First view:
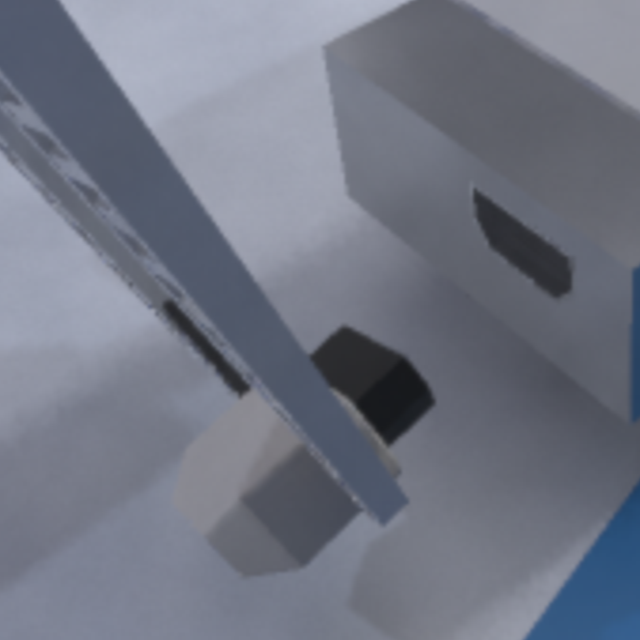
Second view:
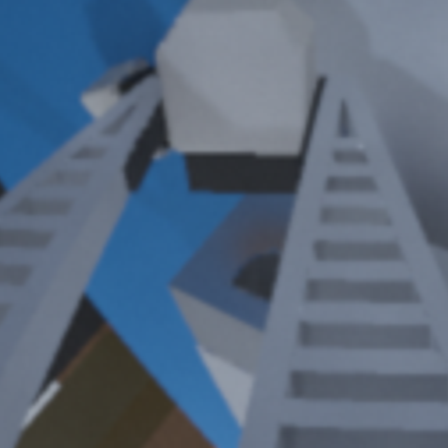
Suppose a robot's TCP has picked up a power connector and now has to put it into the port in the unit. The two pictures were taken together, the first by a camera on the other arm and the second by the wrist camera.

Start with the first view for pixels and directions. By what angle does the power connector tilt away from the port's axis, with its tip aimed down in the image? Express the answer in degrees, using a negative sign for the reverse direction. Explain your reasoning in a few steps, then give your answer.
Tip at (393, 364)
30 mm back along its center line: (224, 522)
If it were straight, that would be at (204, 488)
The difference has a component of 40.2 px down in the image
At about 7.85 px/mm, that's 40.2 / 7.85 = 5.1 mm
Its rear end leans asin(5.1 / 30) = 10° that way, so its tip points up in the image
Final answer: -10
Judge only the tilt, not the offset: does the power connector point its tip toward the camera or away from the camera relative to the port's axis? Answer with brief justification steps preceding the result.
If it were straight, the power connector would be seen about 70° from end-on
It's seen about 80° from end-on
Its rear end leans 80 - 70 = 10° away from the camera, so its tip points toward the camera
Final answer: Toward
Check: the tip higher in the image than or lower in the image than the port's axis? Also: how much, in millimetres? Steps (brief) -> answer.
Tip at (393, 364), port at (522, 247)
Gap along the axis ≈ 26.0 mm
Pushed straight in, it lands at (536, 270)
Its miss has a component of 27.0 px down in the image
Scale that way ≈ 6.95 px/mm
Offset = 27.0 / 6.95 = 3.9 mm
Final answer: Lower, 3.9 mm
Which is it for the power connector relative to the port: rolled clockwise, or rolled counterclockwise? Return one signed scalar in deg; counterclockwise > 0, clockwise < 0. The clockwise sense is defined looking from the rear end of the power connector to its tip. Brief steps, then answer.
Across its tip, its midline runs from (373, 338) to (413, 389)
Matched to the port, that would run from (383, 345) to (404, 382)
So it's rolled about 29° counterclockwise
Final answer: 29
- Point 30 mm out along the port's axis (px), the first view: (354, 355)
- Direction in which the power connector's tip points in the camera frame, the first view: [0.70, -0.65, 0.31]
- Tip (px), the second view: (252, 178)
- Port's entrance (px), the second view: (288, 283)
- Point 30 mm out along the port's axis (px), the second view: (252, 177)
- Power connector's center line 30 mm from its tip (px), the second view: (235, 19)
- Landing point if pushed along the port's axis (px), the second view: (282, 268)
